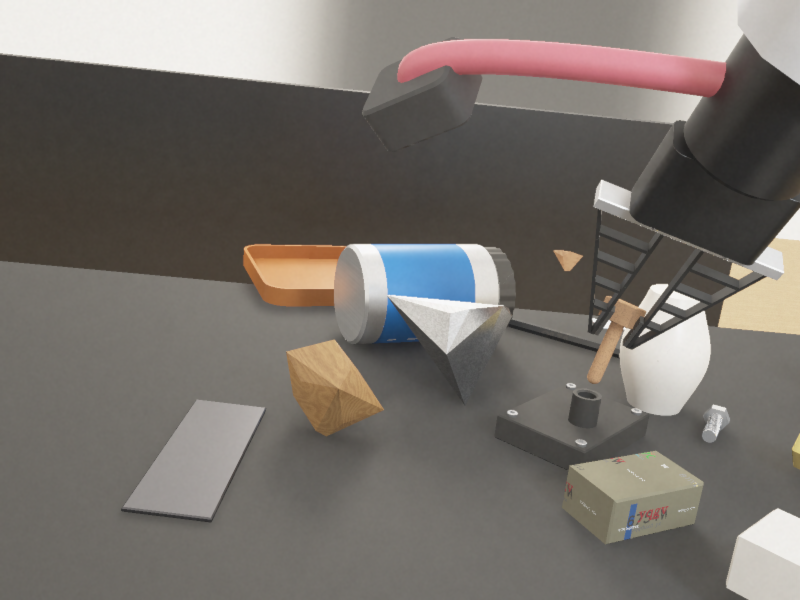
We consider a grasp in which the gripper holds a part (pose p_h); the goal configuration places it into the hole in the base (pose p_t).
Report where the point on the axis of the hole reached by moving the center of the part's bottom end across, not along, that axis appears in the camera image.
[590, 379]

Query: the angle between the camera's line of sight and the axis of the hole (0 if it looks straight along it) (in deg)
68

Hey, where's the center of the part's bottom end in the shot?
[591, 383]

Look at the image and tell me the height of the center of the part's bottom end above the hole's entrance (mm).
8

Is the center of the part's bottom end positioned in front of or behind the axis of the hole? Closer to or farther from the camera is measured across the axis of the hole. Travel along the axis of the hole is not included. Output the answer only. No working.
in front

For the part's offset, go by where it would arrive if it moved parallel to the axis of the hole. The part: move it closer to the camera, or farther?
Farther

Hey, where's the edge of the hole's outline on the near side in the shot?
[586, 397]

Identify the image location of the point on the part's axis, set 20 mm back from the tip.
[607, 347]

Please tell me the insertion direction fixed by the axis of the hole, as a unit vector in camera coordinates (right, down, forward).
[-0.10, 0.95, 0.30]

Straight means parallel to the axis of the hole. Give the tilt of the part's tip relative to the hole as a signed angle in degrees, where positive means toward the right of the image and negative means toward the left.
-13°

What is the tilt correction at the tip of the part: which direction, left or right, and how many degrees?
Right, 13°

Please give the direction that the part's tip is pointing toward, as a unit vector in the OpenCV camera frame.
[-0.37, 0.92, 0.14]

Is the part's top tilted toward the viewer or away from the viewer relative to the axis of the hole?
away

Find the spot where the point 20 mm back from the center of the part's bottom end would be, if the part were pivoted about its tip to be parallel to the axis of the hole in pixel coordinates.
[598, 347]

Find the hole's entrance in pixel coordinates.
[587, 394]

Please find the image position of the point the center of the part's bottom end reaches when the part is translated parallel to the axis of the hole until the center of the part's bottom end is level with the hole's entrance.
[588, 398]

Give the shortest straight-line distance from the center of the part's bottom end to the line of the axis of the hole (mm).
5

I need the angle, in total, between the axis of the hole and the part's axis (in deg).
18
